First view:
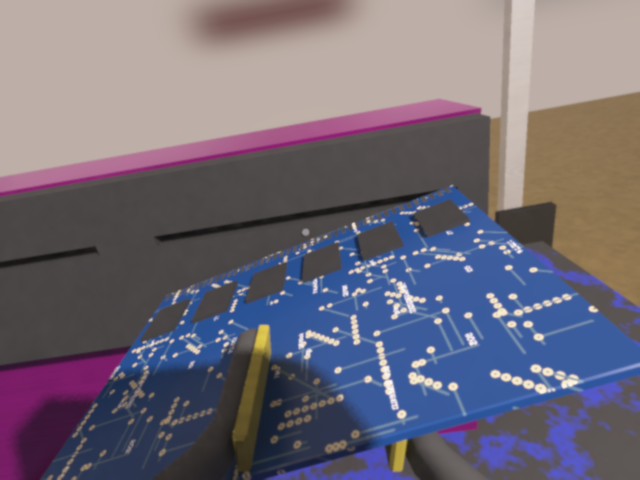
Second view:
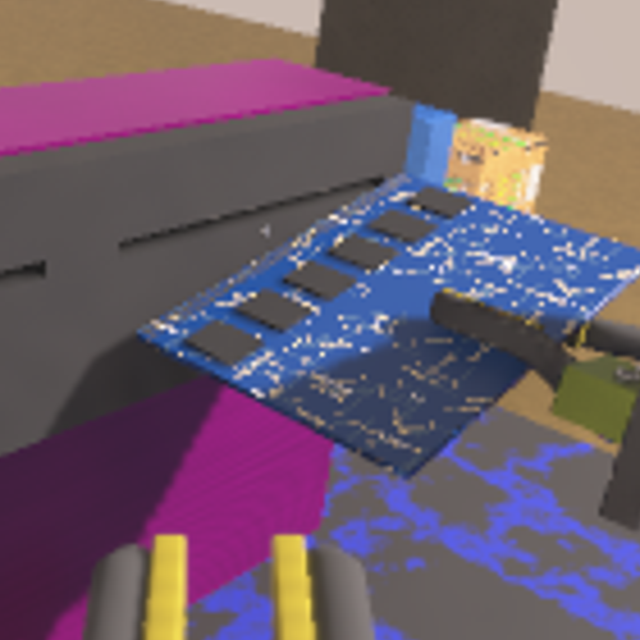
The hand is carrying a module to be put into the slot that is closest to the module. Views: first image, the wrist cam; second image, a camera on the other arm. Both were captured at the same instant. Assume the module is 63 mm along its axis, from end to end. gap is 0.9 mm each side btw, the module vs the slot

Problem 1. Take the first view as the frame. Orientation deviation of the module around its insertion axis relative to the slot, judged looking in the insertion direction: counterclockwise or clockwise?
counterclockwise

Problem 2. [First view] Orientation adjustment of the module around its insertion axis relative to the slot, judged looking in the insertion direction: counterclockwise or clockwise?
clockwise

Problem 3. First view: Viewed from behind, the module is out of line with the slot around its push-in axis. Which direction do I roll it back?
Clockwise

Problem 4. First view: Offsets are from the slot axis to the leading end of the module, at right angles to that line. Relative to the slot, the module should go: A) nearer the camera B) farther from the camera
A

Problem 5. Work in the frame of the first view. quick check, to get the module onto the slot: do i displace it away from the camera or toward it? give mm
toward the camera, 6.0 mm

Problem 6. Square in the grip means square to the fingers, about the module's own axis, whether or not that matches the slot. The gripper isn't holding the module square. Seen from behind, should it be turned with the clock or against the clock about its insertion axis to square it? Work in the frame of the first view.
It should be turned with the clock.

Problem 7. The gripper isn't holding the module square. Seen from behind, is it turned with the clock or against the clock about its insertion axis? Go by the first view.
It's turned against the clock.
